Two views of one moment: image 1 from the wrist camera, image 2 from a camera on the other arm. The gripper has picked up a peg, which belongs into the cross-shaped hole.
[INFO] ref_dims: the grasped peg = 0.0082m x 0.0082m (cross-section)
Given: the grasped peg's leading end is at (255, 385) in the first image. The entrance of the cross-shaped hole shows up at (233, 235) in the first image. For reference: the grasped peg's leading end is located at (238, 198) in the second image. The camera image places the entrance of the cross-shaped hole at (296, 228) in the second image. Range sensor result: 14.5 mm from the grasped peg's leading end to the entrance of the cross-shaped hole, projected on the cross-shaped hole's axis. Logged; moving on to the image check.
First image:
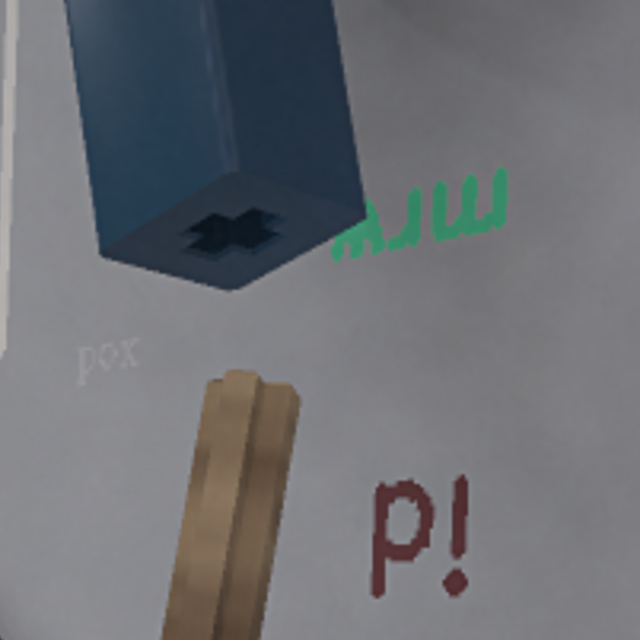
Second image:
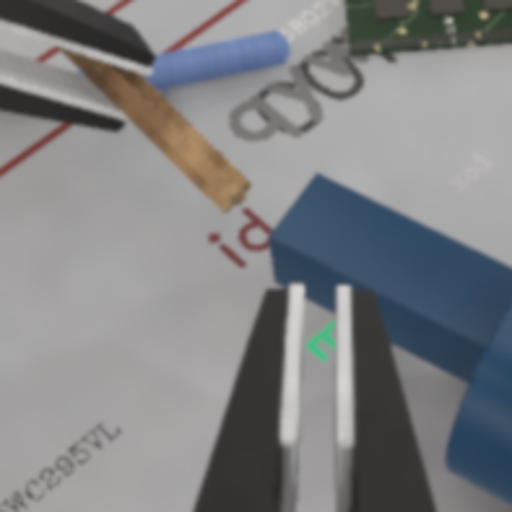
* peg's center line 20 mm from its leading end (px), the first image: (218, 596)
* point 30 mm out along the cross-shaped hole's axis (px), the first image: (280, 546)
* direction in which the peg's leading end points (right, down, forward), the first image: [0.17, -0.98, 0.12]
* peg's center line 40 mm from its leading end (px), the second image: (111, 72)
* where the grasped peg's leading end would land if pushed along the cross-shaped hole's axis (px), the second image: (296, 228)
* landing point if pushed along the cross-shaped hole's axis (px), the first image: (232, 236)

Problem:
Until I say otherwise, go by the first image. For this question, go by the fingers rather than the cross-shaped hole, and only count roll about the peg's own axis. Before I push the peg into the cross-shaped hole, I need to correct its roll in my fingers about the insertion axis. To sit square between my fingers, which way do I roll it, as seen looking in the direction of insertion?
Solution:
Clockwise

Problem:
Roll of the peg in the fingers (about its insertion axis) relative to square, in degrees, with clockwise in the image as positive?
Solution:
-19°

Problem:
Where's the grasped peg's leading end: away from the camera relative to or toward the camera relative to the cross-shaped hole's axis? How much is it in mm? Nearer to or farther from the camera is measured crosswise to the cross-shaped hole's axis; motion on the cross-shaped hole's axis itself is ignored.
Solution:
away, 0.2 mm

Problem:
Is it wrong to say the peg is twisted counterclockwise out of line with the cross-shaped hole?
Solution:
Yes

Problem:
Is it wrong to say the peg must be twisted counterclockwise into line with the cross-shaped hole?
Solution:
No

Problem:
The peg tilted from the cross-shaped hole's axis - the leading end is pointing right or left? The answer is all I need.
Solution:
right

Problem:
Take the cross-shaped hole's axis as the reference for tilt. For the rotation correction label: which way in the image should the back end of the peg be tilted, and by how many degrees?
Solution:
Right, 18°
